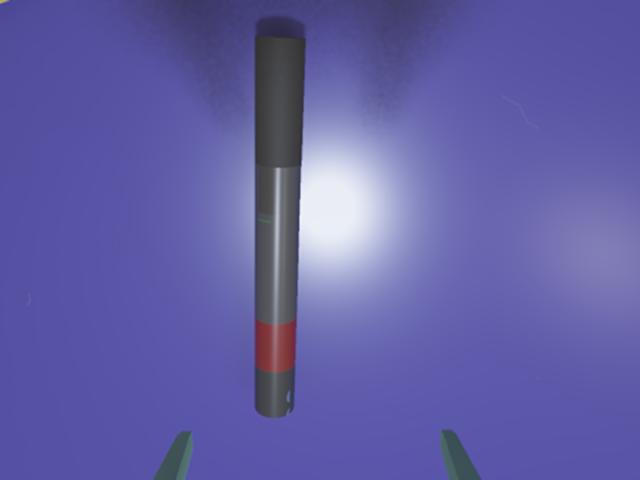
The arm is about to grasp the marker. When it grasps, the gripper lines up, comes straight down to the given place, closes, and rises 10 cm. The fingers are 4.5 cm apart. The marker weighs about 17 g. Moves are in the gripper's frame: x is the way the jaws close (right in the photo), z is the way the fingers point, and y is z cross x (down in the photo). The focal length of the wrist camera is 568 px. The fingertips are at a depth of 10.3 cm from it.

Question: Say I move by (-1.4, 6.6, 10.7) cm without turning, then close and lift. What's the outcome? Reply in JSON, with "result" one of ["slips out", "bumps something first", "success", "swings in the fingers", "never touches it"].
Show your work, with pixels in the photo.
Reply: Open fingertips: (225, 388) and (338, 387)
Their height above the table: 0.8 cm
Way in: clear.
The fingers overlap it by 0.8 cm from their tips.
Width at the pads: 1.5 cm
Once gripped, the pads press on it head-on.
Weight: about 17 g
Center of mass: (277, 243), 6.3 cm horizontally from the middle of where it's gripped
The pads can hold that.
Answer: {"result": "success"}

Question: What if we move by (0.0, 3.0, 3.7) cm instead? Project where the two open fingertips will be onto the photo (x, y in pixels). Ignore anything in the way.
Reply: (230, 433) and (402, 432)
